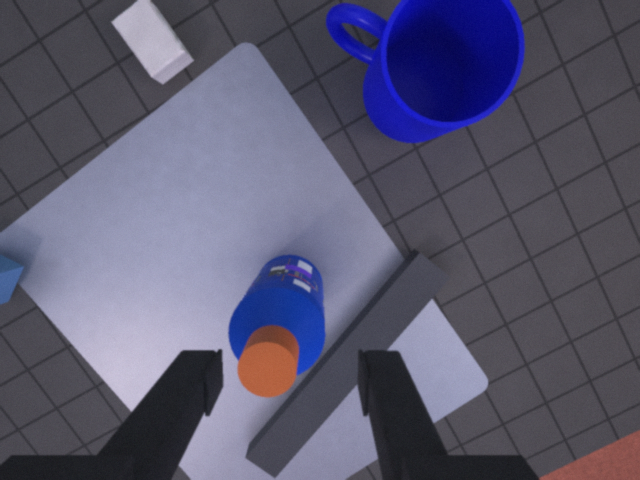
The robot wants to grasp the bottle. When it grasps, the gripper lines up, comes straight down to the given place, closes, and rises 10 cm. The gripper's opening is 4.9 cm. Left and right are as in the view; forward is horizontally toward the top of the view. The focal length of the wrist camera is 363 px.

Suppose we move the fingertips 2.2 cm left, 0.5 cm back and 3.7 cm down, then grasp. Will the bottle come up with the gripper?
No

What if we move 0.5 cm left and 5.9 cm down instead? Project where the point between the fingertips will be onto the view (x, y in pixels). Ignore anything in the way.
[290, 310]

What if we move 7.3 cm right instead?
[490, 367]

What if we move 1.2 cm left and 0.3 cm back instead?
[258, 376]

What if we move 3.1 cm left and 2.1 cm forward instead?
[201, 312]

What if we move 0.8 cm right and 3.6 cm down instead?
[314, 328]

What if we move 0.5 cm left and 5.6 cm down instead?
[289, 313]

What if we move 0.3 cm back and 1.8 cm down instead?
[292, 353]

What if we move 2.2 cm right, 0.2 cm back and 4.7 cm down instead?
[343, 323]
